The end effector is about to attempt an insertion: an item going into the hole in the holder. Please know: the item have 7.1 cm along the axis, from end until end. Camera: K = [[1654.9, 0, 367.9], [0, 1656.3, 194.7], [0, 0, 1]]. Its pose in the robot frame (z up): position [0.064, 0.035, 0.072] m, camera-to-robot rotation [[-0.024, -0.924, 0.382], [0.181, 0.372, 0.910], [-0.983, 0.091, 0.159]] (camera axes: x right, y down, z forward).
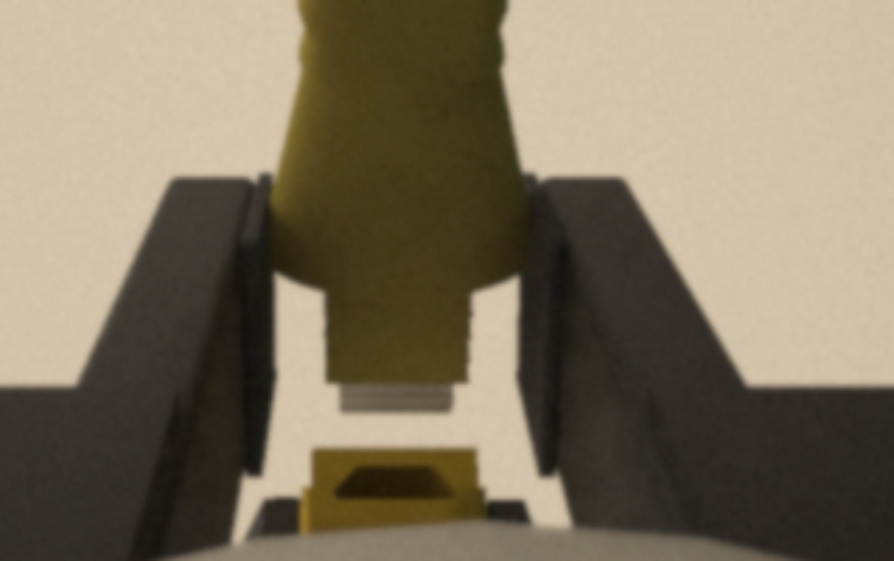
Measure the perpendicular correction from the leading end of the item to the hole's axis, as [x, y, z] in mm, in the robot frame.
[-4.3, -1.6, -0.2]
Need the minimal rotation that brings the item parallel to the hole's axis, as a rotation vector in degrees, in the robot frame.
[0, 1, -5]
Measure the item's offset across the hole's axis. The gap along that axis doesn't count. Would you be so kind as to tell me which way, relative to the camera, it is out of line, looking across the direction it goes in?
Away from the camera
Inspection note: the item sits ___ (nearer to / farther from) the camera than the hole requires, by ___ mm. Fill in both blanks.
Farther from, 5 mm
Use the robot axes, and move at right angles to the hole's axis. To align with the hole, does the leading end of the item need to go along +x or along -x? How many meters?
0.004 m -x
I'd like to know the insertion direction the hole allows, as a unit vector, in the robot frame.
[-0.36, 0.92, 0.18]
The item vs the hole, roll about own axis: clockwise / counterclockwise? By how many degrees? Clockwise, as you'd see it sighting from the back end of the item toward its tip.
0.0 deg
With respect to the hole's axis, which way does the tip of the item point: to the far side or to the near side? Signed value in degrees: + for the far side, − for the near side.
-5.1
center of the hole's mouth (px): (395, 482)
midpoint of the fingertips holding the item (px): (396, 278)
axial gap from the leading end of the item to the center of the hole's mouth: 0.008 m
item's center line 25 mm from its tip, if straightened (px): (398, 245)
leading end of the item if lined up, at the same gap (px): (396, 439)
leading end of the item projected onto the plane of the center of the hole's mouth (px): (394, 446)
